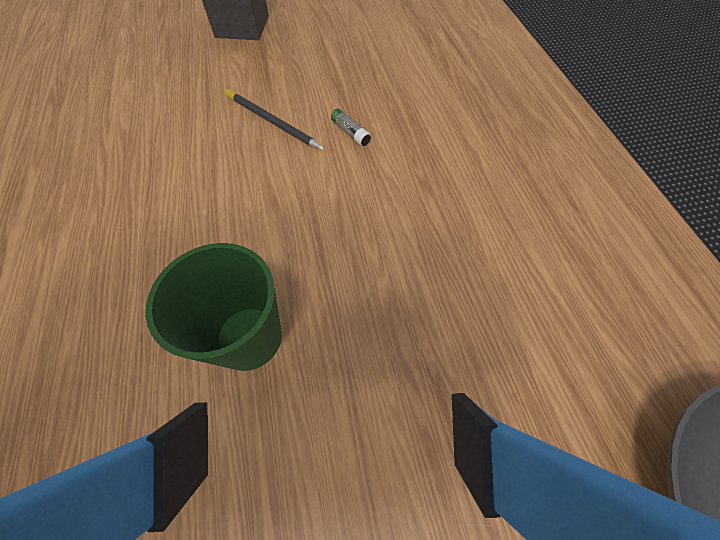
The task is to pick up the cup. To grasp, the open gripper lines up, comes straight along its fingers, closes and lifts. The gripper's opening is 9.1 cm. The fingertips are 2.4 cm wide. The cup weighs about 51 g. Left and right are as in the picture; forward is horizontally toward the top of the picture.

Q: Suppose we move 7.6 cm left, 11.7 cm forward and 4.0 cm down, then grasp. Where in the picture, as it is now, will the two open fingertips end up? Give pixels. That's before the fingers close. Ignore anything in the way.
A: (148, 233) and (293, 230)

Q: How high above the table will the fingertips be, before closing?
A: 7.6 cm

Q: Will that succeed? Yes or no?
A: No

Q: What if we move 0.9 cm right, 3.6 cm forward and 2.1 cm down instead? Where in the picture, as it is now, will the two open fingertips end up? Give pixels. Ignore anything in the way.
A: (259, 356) and (452, 350)

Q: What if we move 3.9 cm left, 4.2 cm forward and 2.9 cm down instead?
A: (169, 347) and (351, 341)

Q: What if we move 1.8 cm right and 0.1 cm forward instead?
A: (257, 436) and (500, 427)

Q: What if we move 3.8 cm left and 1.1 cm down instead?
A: (122, 439) and (350, 431)
